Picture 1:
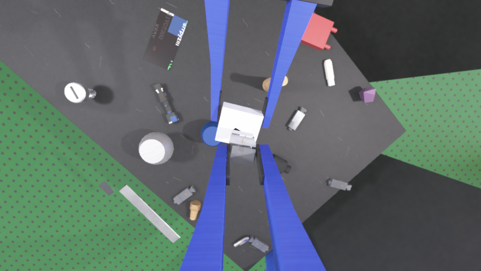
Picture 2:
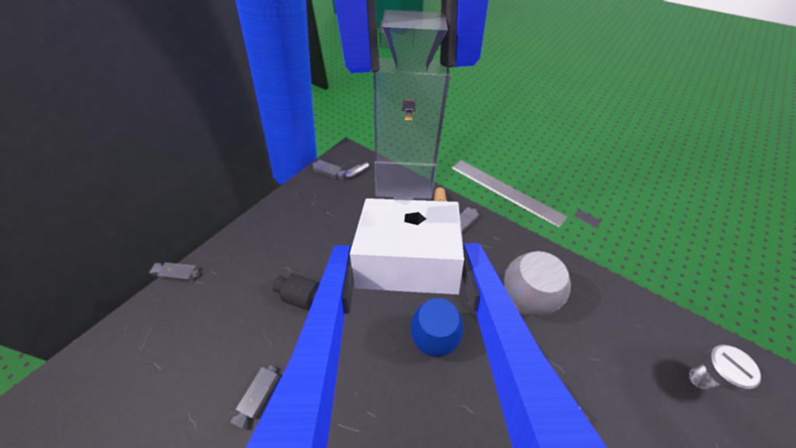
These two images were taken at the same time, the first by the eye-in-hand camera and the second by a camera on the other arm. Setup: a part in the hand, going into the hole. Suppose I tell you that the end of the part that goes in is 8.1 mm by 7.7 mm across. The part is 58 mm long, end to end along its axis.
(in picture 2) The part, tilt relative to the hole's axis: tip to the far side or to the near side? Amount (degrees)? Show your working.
If it were straight, the part would be seen about 57° from end-on
It's seen about 45° from end-on
Its tail end leans 57 - 45 = 12° to the near side, so its tip points to the far side
Answer: 12 degrees to the far side
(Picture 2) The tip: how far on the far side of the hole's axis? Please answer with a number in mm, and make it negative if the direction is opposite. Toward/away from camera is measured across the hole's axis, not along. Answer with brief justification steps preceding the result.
Picture 2: tip at (403, 197), hole at (414, 218)
Picture 1: tip at (241, 135), hole at (235, 132)
Let g be the gap along the axis, d the offset away from picture 2's camera, and s the offset to the right in picture 2
s ≈ -4.3 mm
In picture 2 it looks 7.5 mm out along the axis: 0.8 g + 0.59 d + 0.01 s = 7.5
In picture 1 it looks 3.0 mm out along the axis: 0.4 g + 0.9 d - 0.17 s = 3.0
Solving: g = 11.3 mm, d = -2.5 mm
Answer: -2.5
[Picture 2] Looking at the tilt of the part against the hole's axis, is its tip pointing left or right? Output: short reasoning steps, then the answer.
Tip at (403, 197)
50 mm back along its center line: (412, 55)
If it were straight, that would be at (402, 42)
The difference has a component of 10.1 px right
At about 3.83 px/mm, that's 10.1 / 3.83 = 2.6 mm
Its tail end leans asin(2.6 / 50) = 3° that way, so its tip points left
Answer: left
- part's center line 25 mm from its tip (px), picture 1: (241, 142)
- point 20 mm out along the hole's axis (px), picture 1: (235, 142)
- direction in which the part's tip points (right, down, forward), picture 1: [-0.01, -0.21, 0.98]
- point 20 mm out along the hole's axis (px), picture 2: (415, 172)
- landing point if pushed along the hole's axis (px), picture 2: (403, 222)
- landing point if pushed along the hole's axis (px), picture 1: (240, 130)
